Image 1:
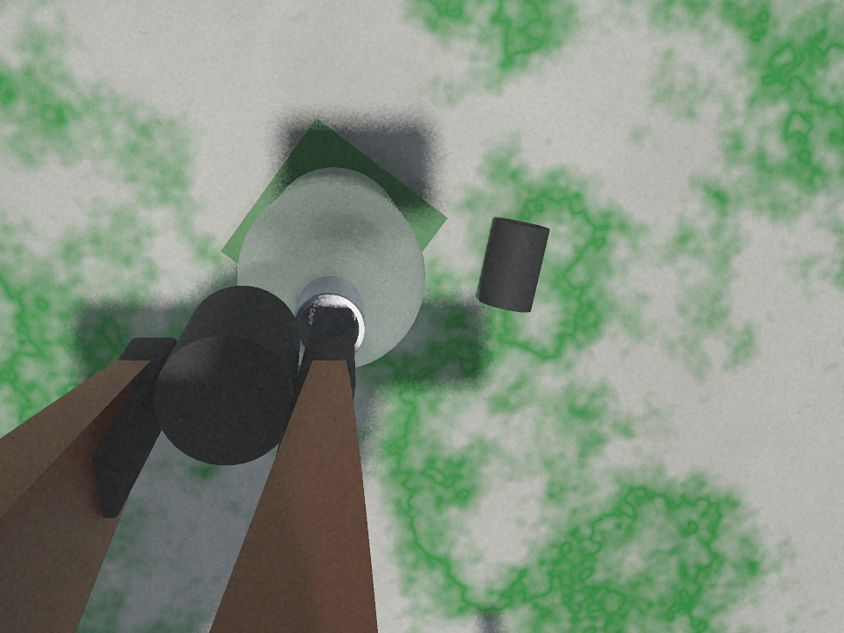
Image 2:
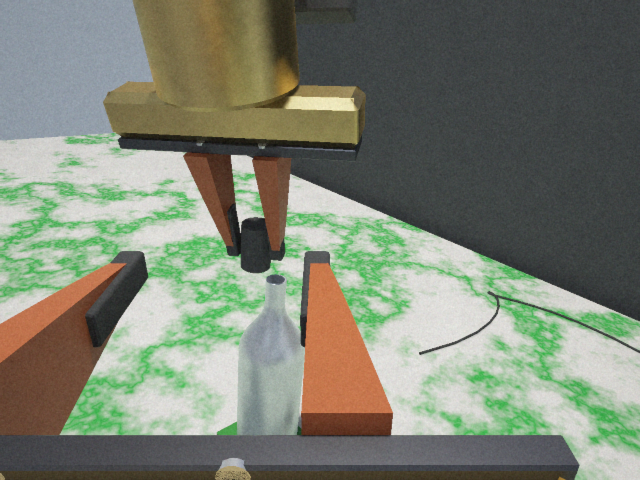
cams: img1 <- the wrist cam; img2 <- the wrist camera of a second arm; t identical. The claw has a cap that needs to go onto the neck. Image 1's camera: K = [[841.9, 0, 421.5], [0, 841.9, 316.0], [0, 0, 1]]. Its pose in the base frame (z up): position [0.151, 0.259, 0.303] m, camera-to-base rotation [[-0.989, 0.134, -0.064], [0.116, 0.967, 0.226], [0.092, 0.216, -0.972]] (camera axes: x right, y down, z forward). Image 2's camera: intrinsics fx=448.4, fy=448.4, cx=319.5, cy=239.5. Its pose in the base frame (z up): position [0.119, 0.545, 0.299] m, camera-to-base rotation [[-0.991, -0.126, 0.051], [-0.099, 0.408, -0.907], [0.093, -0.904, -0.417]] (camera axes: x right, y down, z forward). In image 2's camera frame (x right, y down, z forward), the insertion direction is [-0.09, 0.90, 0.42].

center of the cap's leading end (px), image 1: (244, 339)
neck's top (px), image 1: (328, 329)
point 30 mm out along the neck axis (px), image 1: (325, 375)
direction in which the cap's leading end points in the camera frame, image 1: [-0.11, -0.27, 0.96]
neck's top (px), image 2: (276, 279)
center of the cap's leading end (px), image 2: (255, 265)
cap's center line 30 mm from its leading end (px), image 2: (257, 224)
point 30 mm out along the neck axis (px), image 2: (278, 237)
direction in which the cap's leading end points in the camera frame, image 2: [-0.10, 0.88, 0.47]
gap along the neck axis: 6.9 mm
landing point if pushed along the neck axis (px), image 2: (255, 274)
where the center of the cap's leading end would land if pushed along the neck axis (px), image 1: (248, 330)
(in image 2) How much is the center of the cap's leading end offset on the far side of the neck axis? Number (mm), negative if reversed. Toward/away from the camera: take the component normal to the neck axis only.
4.5
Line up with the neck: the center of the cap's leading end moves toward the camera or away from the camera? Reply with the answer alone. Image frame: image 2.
toward
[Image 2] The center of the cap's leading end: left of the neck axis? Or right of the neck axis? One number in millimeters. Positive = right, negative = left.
-13.9
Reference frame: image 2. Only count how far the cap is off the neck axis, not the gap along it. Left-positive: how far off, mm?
13.9 mm
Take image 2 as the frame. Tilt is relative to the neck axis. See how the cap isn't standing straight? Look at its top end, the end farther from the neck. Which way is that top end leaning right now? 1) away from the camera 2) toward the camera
2
